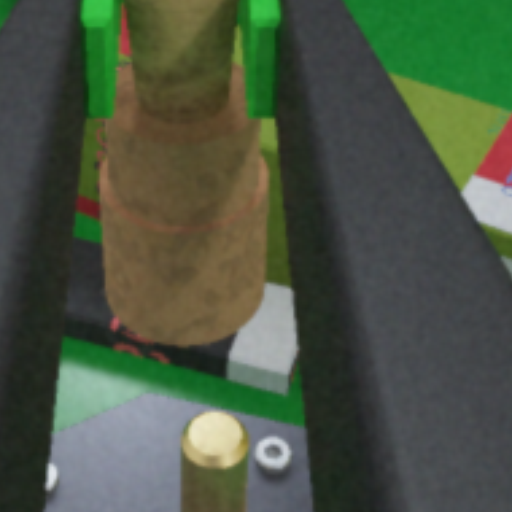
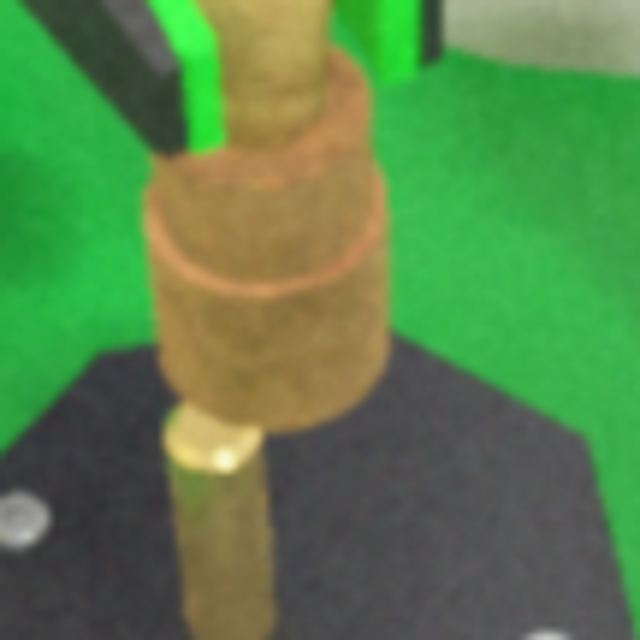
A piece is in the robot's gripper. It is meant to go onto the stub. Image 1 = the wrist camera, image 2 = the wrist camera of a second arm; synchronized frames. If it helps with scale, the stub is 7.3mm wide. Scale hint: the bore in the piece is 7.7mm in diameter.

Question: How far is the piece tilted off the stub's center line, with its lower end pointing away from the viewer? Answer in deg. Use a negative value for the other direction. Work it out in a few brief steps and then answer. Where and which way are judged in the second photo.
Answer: If it were straight, the piece would be seen about 38° from end-on
It's seen about 40° from end-on
Its tail end leans 40 - 38 = 2° away from the viewer, so its lower end points toward the viewer
Answer: -2
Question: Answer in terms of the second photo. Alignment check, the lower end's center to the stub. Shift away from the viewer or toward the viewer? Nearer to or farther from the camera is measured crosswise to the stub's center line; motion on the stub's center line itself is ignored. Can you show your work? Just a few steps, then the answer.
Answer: The second photo: lower end at (273, 343), stub at (212, 424)
The first photo: lower end at (185, 286), stub at (215, 433)
Let g be the gap along the axis, d the offset away from the second photo's camera, and s the offset to the right in the second photo
s ≈ 5.1 mm
In the second photo it looks 5.3 mm out along the axis: 0.6 g + 0.8 d - 0.01 s = 5.3
In the first photo it looks 14.2 mm out along the axis: 0.64 g - 0.74 d + 0.22 s = 14.2
Solving: g = 15.1 mm, d = -4.6 mm
Answer: away
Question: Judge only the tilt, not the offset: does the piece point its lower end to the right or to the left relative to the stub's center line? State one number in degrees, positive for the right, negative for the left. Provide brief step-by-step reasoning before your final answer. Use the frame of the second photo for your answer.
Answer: Lower end at (273, 343)
30 mm back along its center line: (255, 46)
If it were straight, that would be at (252, 55)
The difference has a component of 3.0 px to the right
At about 15.57 px/mm, that's 3.0 / 15.57 = 0.2 mm
Its tail end leans asin(0.2 / 30) = 0° that way
Answer: 0
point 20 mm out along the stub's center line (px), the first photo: (219, 294)
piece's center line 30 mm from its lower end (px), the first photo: (182, 47)
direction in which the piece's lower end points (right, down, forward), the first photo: [0.01, 0.85, 0.52]
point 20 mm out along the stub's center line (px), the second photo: (195, 258)
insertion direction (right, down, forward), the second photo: [0.06, 0.59, 0.80]
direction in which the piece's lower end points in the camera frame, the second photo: [0.06, 0.61, 0.79]
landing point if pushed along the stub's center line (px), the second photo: (282, 467)
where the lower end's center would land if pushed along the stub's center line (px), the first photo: (184, 388)
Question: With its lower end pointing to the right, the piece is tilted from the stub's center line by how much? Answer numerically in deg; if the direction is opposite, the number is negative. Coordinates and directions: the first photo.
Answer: 1
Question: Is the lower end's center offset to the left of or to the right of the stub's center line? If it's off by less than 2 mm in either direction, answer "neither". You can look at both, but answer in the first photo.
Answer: left
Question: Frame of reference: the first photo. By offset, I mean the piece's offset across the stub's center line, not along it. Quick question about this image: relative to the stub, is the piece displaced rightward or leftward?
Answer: It's displaced leftward.
